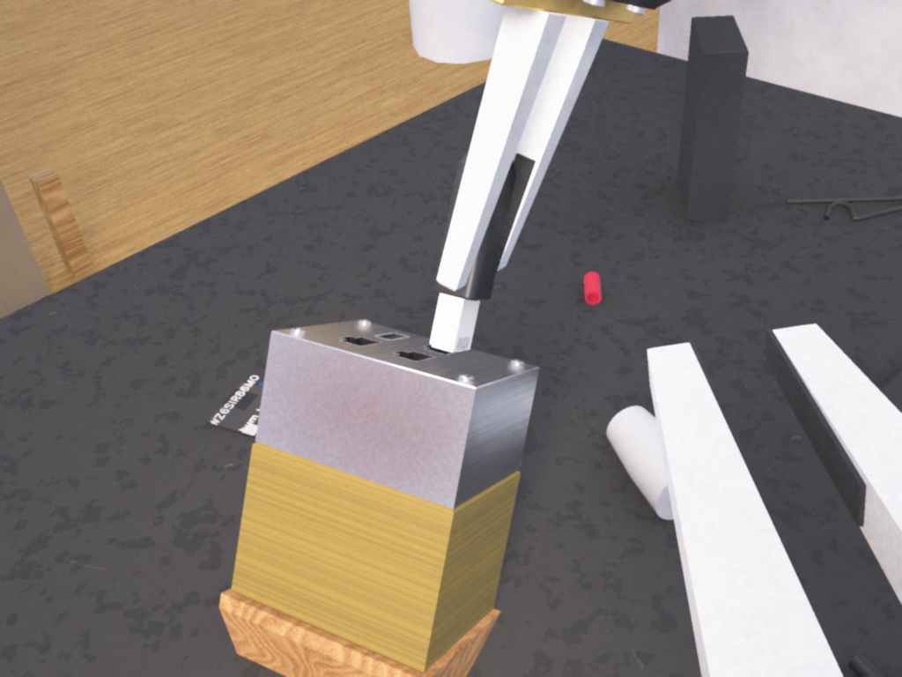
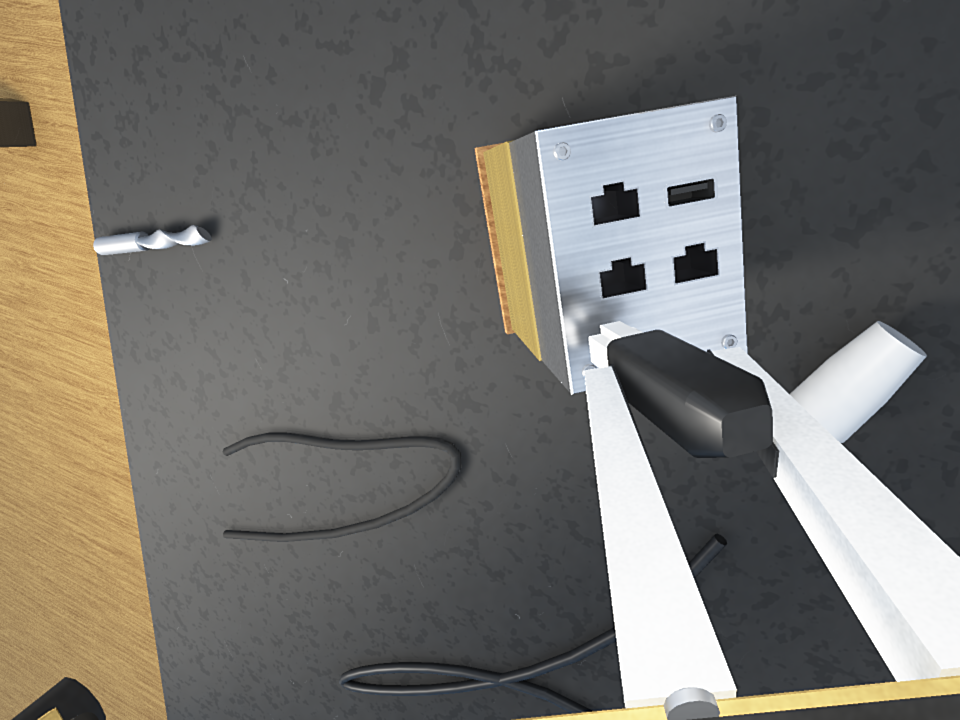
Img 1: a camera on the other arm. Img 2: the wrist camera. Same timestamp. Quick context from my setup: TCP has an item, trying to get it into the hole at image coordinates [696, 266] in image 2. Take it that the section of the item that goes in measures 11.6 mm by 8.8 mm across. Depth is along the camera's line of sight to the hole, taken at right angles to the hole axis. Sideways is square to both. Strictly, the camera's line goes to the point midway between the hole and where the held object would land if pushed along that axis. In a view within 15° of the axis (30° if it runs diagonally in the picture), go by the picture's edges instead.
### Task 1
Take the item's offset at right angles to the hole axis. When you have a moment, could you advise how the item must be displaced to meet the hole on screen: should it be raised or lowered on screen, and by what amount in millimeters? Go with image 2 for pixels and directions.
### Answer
Raised, 25.9 mm
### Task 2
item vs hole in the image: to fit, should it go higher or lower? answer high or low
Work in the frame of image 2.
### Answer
high
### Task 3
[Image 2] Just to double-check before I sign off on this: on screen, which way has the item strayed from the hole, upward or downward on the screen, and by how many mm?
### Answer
Downward, 25.9 mm
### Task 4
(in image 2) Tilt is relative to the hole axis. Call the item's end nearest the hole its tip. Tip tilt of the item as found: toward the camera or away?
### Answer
As found, the tip is tilted 2° toward the camera.
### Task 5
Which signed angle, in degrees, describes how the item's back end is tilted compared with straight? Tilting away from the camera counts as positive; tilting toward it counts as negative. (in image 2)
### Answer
+2°
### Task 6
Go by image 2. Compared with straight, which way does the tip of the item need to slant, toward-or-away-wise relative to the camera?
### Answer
Away from the camera
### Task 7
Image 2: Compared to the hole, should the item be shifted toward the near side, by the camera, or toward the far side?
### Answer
Toward the far side, 14.6 mm.
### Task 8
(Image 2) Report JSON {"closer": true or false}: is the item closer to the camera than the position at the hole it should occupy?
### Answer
{"closer": true}
